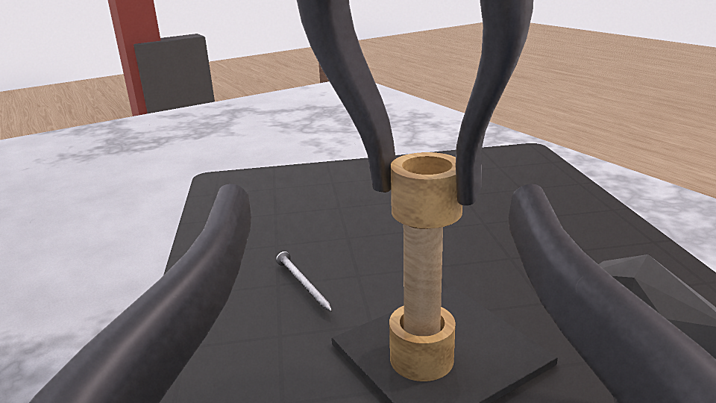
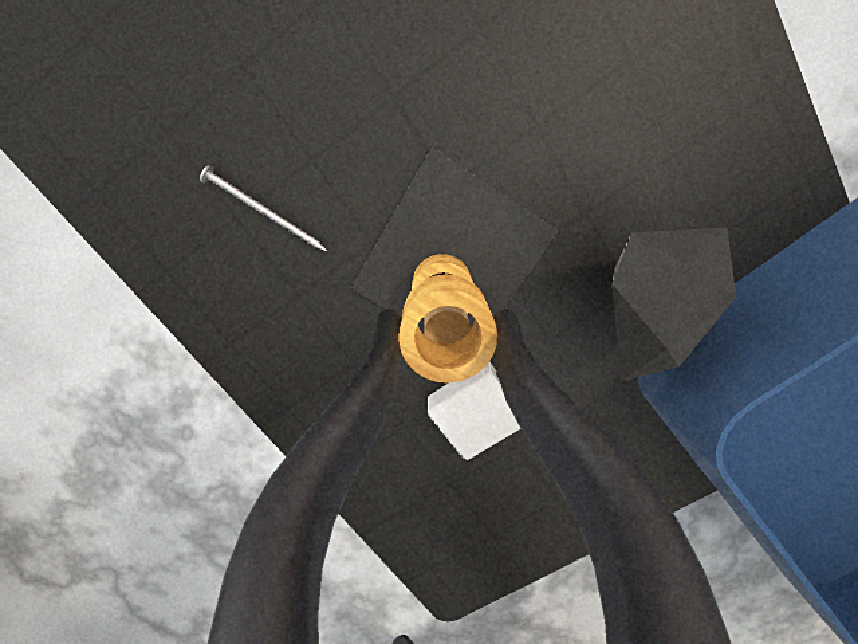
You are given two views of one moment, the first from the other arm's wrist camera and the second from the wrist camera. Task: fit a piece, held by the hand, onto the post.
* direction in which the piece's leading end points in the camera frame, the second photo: [0.00, -0.32, 0.95]
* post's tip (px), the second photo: (447, 332)
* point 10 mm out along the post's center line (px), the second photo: (448, 343)
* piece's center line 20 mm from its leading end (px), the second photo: (448, 338)
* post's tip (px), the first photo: (423, 219)
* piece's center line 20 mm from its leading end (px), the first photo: (427, 165)
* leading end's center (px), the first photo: (426, 212)

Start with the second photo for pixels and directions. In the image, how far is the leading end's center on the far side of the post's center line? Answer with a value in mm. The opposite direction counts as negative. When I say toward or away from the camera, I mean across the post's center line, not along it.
-5.9
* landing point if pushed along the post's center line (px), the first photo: (426, 213)
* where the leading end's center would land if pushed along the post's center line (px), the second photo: (445, 316)

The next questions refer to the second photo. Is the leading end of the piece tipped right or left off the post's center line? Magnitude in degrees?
0 deg
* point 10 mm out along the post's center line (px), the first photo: (423, 196)

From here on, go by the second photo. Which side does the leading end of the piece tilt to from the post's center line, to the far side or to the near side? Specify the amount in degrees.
0 deg
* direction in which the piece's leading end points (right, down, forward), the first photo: [0.04, 0.90, 0.42]
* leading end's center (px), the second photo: (445, 316)
